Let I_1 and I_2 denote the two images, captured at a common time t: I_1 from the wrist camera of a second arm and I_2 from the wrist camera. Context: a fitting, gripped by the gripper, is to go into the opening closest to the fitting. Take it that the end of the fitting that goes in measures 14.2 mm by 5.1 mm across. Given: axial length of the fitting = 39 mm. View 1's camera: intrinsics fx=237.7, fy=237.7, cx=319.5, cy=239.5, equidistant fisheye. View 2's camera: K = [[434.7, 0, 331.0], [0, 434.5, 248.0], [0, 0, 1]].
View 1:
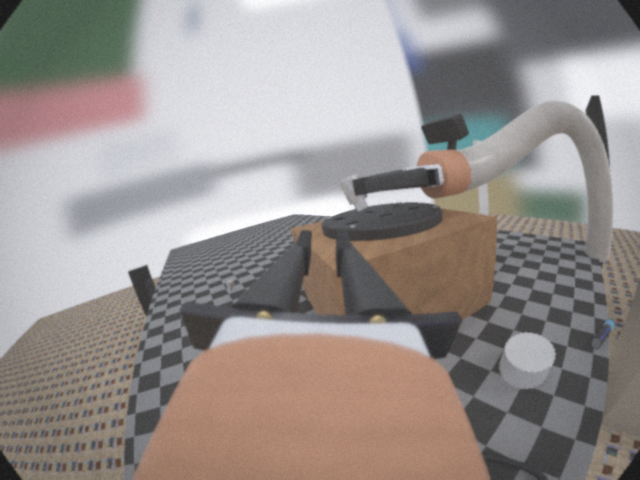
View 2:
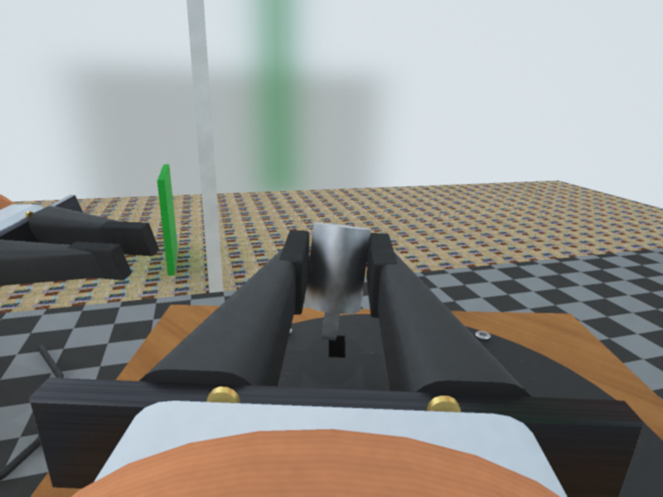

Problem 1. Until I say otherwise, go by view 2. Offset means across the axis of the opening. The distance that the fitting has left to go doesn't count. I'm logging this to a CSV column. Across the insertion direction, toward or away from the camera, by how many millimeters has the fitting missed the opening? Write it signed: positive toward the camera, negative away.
14
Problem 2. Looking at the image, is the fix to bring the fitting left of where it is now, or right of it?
The fix is to bring it right.
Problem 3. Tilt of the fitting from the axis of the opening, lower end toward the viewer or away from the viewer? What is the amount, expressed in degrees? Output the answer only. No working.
Toward, 15.7°
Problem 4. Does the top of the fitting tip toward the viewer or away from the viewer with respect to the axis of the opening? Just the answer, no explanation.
Away
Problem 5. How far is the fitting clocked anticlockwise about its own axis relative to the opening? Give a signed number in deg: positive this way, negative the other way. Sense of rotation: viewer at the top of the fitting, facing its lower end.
-1.7
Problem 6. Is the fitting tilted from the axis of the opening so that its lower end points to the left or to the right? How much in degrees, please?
Left, 5.0°
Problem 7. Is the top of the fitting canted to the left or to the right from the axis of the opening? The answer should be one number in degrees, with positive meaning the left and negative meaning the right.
-5.0
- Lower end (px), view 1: (362, 209)
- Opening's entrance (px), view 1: (352, 222)
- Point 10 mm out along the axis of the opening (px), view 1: (350, 214)
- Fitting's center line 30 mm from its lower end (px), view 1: (351, 185)
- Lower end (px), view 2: (329, 334)
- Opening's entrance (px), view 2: (337, 345)
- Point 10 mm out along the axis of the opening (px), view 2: (337, 323)
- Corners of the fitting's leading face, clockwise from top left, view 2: (323, 329), (335, 330), (335, 340), (322, 338)
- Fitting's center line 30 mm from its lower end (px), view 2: (339, 251)
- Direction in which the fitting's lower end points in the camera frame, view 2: [-0.12, 0.99, 0.08]
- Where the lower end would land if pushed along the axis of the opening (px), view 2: (328, 367)
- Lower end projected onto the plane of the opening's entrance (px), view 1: (364, 220)
